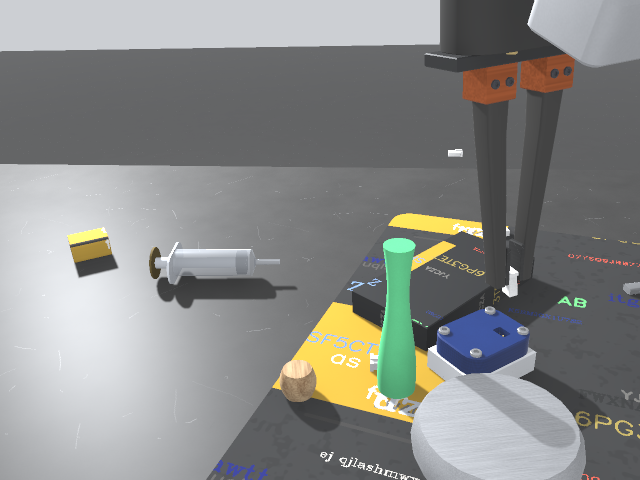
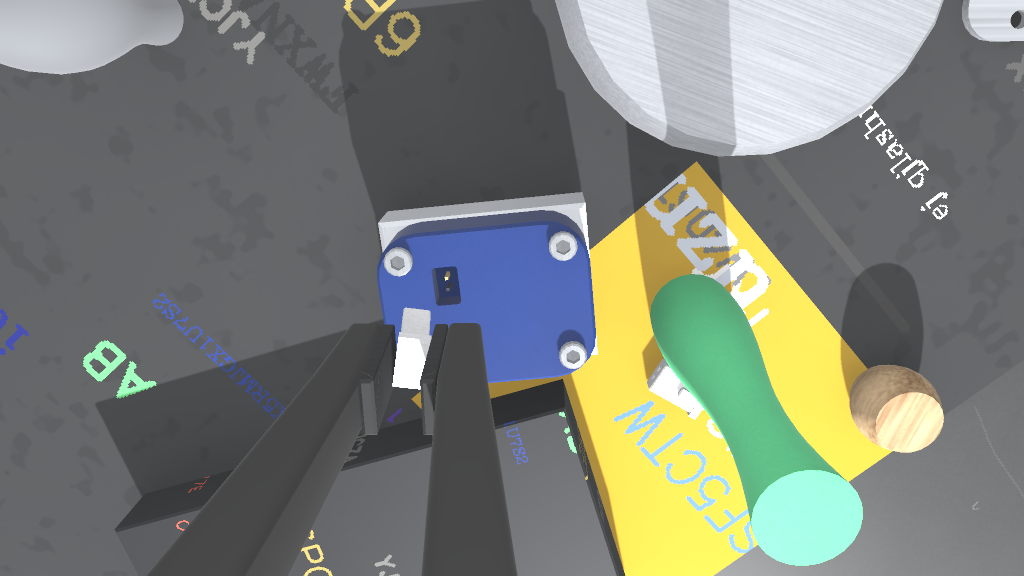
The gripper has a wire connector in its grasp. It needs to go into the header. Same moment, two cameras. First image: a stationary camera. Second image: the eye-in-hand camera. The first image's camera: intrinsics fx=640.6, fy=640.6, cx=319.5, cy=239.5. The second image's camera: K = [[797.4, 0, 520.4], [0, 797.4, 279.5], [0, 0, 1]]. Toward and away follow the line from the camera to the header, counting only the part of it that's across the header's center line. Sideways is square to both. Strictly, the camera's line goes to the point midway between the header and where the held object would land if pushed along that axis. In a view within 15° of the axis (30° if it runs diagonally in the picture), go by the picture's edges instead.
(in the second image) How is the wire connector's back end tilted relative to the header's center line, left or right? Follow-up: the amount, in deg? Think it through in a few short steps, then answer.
Tip at (414, 327)
10 mm back along its center line: (412, 351)
If it were straight, that would be at (406, 347)
The difference has a component of 7.1 px right
At about 5.74 px/mm, that's 7.1 / 5.74 = 1.2 mm
Its back end leans asin(1.2 / 10) = 7° that way, so its tip points left
Answer: Right, 7°
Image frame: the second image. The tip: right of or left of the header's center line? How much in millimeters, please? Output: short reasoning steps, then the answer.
Tip at (414, 327), header at (446, 286)
Gap along the axis ≈ 23.8 mm
Pushed straight in, it lands at (430, 289)
Its miss has a component of 13.6 px left
Scale that way ≈ 4.67 px/mm
Offset = 13.6 / 4.67 = 2.9 mm
Answer: Left, 2.9 mm
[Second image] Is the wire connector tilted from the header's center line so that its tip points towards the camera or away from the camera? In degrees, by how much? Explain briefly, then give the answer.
Tip at (414, 327)
10 mm back along its center line: (412, 351)
If it were straight, that would be at (406, 347)
The difference has a component of 2.0 px away from the camera
At about 5.28 px/mm, that's 2.0 / 5.28 = 0.4 mm
Its back end leans asin(0.4 / 10) = 2° that way, so its tip points towards the camera
Answer: Towards, 2°
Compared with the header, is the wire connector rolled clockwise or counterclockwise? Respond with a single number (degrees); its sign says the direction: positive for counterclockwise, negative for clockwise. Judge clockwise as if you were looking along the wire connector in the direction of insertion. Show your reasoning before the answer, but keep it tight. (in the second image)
Across its tip, its midline runs from (401, 326) to (428, 329)
Matched to the header, that would run from (401, 329) to (428, 326)
So it's rolled about 15° clockwise
Answer: -15
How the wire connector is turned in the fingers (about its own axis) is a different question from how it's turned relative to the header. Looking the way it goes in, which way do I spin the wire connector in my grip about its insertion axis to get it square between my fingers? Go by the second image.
Counterclockwise
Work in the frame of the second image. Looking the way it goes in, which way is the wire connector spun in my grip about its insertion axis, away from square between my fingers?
Clockwise
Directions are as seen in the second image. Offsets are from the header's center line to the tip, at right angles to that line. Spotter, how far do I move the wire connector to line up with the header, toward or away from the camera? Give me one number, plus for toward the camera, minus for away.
+1.9 mm
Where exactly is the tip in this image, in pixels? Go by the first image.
(509, 293)
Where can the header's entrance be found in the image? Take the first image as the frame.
(501, 331)
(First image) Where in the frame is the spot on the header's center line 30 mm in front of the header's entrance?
(506, 285)
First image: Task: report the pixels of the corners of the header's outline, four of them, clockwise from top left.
(492, 329), (499, 326), (511, 334), (503, 337)
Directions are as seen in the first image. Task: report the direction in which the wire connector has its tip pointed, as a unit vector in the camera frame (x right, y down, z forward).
[0.17, 0.89, 0.42]
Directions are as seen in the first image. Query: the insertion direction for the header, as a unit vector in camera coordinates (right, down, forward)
[0.04, 0.89, 0.45]
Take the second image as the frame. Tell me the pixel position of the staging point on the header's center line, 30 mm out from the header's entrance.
(428, 336)
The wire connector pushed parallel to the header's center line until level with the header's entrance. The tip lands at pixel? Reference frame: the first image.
(505, 329)
